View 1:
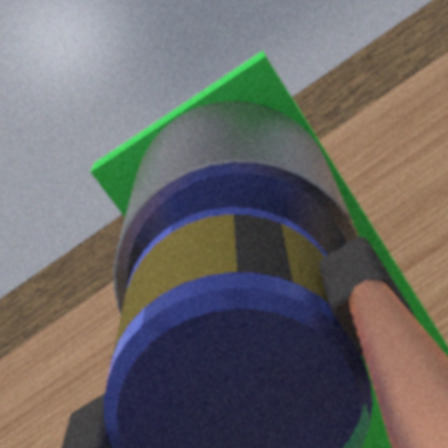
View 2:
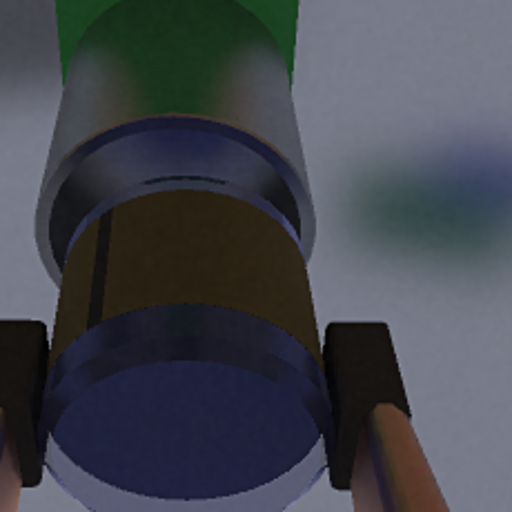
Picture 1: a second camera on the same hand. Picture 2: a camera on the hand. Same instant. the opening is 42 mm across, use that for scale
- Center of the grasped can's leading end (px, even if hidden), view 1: (234, 305)
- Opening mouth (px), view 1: (241, 283)
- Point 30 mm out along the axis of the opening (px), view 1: (246, 358)
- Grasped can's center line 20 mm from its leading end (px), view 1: (237, 358)
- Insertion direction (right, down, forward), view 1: [-0.08, -0.41, 0.91]
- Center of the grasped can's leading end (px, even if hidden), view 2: (184, 269)
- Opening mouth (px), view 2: (174, 238)
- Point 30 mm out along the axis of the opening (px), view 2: (172, 366)
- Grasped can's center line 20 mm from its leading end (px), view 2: (185, 356)
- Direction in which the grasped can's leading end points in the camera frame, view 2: [0.02, -0.62, 0.78]
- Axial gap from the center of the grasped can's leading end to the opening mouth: 8.1 mm
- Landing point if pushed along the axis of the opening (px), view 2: (184, 238)
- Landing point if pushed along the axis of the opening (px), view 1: (233, 287)
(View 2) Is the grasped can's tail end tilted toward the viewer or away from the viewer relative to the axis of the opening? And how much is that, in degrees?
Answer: Toward, 0.2°
